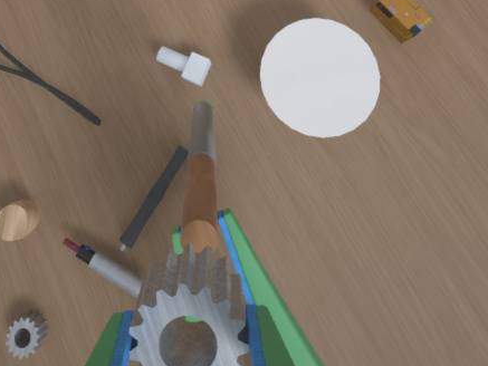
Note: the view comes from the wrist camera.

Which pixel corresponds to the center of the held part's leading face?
[192, 296]
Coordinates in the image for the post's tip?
[199, 239]
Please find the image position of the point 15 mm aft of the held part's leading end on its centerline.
[188, 341]
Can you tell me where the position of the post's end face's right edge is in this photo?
[218, 240]
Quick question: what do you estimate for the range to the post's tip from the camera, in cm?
15.8 cm
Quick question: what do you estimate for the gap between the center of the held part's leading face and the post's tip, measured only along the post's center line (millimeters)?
24.6 mm
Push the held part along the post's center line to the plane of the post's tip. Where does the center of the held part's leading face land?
[195, 242]
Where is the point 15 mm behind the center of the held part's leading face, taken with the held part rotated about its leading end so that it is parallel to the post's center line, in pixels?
[190, 341]
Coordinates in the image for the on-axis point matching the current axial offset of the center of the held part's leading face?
[197, 292]
